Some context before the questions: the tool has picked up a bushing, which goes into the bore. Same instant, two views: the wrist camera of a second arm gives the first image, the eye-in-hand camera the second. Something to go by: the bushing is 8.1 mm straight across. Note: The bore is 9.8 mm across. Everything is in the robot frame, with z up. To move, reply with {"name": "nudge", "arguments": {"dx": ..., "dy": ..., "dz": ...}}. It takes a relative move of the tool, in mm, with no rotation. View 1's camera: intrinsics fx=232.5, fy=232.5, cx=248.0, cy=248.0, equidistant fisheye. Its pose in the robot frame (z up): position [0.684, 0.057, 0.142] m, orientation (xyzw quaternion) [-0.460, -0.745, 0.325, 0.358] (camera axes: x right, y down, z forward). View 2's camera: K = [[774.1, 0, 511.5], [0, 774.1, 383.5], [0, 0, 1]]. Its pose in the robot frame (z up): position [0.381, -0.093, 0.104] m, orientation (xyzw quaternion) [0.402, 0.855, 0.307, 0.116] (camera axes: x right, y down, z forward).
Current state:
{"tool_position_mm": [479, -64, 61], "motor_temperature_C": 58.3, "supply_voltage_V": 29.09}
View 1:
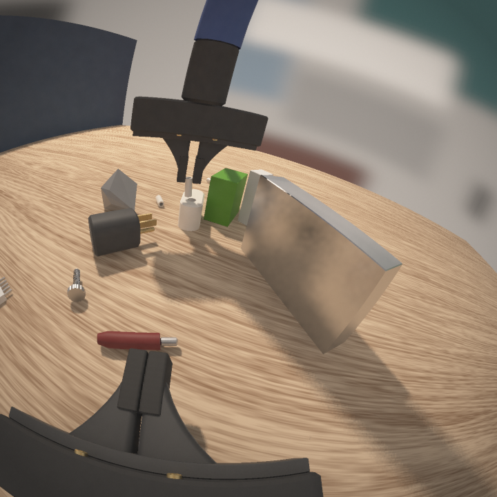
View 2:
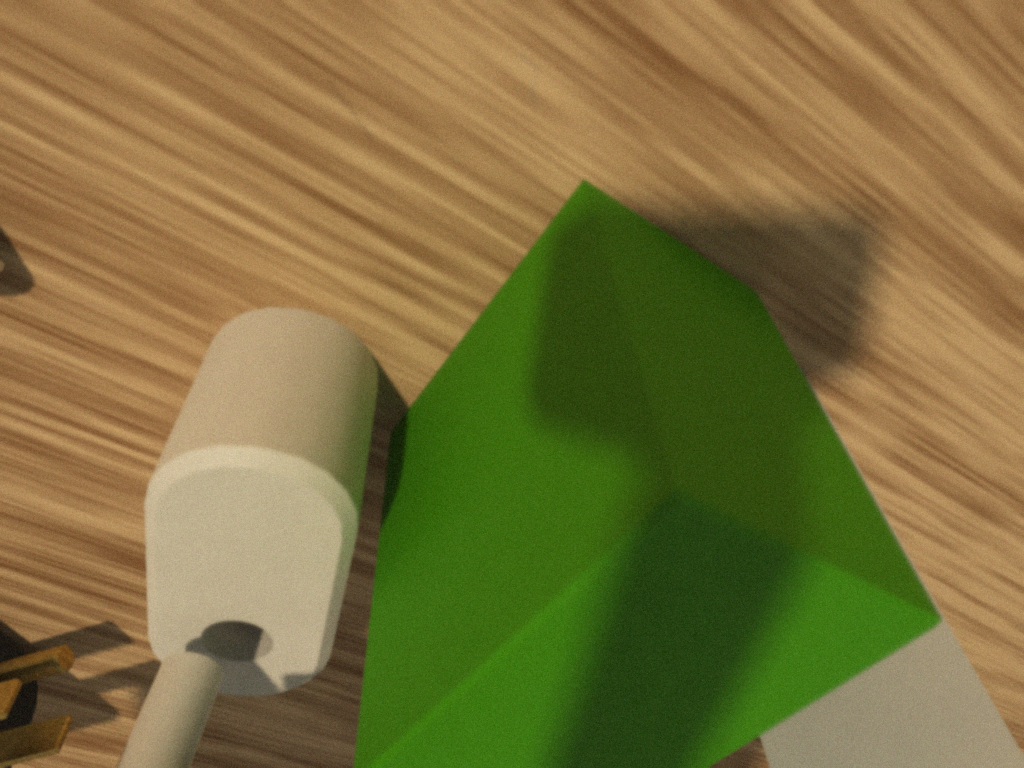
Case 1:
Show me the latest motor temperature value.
58.3 C
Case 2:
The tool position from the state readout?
[479, -64, 61]
